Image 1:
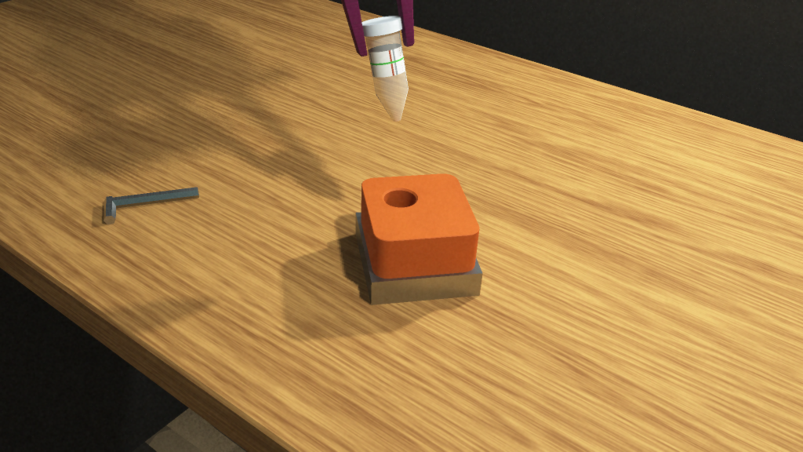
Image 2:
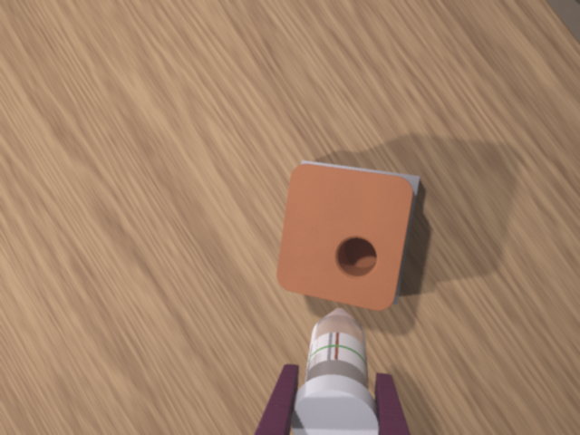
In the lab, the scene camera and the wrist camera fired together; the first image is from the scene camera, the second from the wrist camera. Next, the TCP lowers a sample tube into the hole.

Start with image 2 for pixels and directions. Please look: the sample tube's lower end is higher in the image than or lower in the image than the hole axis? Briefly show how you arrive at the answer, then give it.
Tip at [339, 313], hole at [356, 257]
Gap along the axis ≈ 45.3 mm
Pushed straight in, it lands at [353, 287]
Its miss has a component of 30.6 px down in the image
Scale that way ≈ 1.92 px/mm
Offset = 30.6 / 1.92 = 15.9 mm
So: lower

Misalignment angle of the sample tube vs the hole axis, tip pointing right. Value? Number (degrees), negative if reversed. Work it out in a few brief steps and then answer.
Tip at [339, 313]
50 mm back along its center line: [335, 401]
If it were straight, that would be at [312, 362]
The difference has a component of 21.7 px right
At about 3.38 px/mm, that's 21.7 / 3.38 = 6.4 mm
Its back end leans asin(6.4 / 50) = 7° that way, so its tip points left
So: -7

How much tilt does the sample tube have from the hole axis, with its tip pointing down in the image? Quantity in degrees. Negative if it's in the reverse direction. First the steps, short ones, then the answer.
Tip at [339, 313]
50 mm back along its center line: [335, 401]
If it were straight, that would be at [312, 362]
The difference has a component of 38.5 px down in the image
At about 3.31 px/mm, that's 38.5 / 3.31 = 11.6 mm
Its back end leans asin(11.6 / 50) = 13° that way, so its tip points up in the image
So: -13
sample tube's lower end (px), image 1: [396, 120]
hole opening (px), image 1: [400, 197]
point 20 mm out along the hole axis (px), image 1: [401, 169]
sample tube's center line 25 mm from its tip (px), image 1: [390, 79]
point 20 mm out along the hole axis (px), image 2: [351, 264]
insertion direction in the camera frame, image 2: [0.27, -0.07, 0.96]
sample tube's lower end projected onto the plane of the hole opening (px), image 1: [394, 184]

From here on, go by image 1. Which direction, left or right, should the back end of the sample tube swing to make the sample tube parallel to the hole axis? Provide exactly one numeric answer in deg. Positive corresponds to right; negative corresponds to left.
12

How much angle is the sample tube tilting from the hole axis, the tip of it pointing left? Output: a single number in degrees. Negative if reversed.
-12
